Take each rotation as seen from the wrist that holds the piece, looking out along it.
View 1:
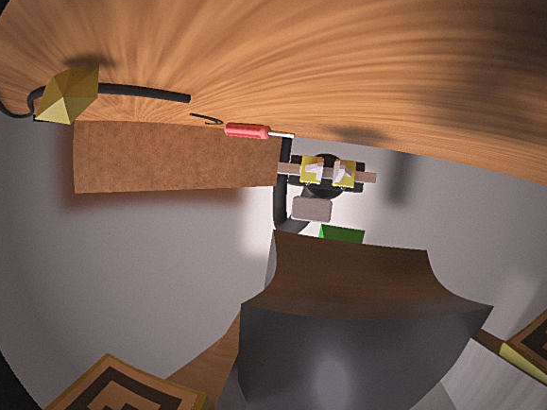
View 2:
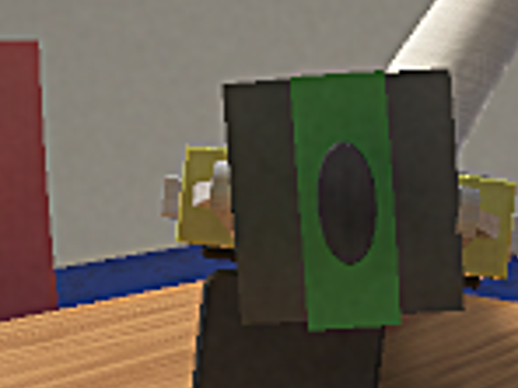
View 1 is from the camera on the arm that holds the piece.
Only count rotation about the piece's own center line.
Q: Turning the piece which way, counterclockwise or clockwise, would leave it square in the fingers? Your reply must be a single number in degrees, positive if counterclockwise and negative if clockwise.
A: 10
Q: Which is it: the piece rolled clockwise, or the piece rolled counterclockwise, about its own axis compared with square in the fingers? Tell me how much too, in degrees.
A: 10 degrees clockwise
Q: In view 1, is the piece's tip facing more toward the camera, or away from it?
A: away
